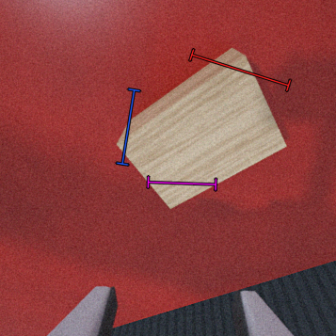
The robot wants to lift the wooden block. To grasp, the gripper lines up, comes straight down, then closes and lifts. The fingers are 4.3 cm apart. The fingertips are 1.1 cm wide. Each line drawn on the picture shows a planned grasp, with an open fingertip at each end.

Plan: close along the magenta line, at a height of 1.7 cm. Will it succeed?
No.
